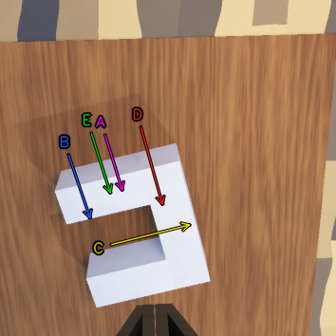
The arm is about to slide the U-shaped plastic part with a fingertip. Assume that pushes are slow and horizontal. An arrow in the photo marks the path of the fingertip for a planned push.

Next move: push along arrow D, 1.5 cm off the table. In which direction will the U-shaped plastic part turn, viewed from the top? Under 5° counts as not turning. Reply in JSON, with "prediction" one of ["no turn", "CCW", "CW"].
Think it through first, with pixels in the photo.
The push goes from (140, 126) to (162, 204).
In the photo, it goes mostly down.
The center of mass is at (144, 224).
The push's line passes right of the center of mass.
Pushing down, right of the center of mass, turns it clockwise.
Answer: {"prediction": "CW"}
